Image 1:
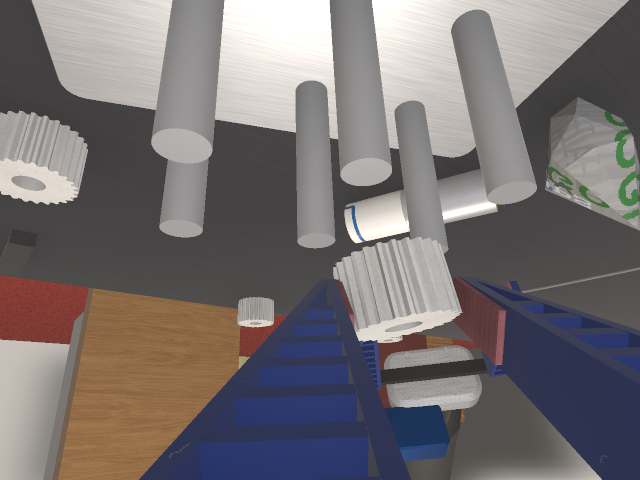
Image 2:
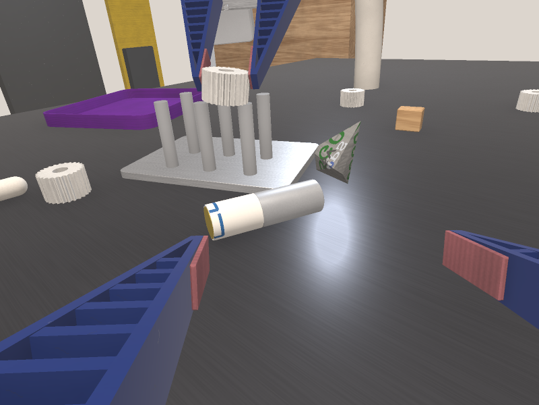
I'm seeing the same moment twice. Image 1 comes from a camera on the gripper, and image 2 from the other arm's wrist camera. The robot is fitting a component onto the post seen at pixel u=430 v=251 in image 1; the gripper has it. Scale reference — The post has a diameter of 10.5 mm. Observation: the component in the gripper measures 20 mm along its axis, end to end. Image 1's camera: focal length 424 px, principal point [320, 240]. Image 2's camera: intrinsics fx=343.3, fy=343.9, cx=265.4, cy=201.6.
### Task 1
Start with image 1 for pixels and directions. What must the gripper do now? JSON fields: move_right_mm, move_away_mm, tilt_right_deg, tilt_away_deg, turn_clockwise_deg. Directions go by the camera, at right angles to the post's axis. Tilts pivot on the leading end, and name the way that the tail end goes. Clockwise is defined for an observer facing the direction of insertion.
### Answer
{"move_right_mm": 13.2, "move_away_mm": 3.2, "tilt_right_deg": -8, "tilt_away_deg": -2, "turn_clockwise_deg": 0}
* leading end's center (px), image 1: [386, 260]
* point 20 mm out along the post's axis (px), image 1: [440, 316]
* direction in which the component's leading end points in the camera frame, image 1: [-0.18, -0.90, 0.39]
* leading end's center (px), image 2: [225, 100]
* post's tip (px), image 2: [244, 103]
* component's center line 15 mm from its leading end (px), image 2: [226, 78]
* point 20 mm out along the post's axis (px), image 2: [242, 73]
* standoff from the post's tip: 2.6 mm
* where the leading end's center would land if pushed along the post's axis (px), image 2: [225, 104]
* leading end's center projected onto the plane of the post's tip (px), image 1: [385, 252]
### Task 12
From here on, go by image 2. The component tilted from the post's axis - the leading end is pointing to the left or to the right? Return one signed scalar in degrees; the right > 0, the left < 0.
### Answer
-8
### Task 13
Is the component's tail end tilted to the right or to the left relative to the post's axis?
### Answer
right
